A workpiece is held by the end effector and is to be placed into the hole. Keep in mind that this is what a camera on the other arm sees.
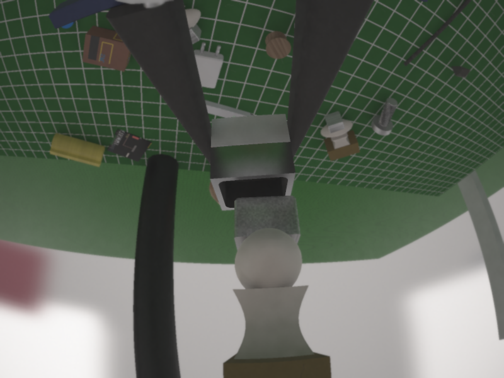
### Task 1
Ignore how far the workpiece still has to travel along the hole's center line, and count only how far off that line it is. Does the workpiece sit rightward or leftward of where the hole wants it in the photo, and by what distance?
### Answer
Rightward, 4.3 mm
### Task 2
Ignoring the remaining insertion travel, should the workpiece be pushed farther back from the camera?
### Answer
No.
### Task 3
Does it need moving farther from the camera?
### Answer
No.
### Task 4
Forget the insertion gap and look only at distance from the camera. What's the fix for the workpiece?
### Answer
Move it toward the camera.
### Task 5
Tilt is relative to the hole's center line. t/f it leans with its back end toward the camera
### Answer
true
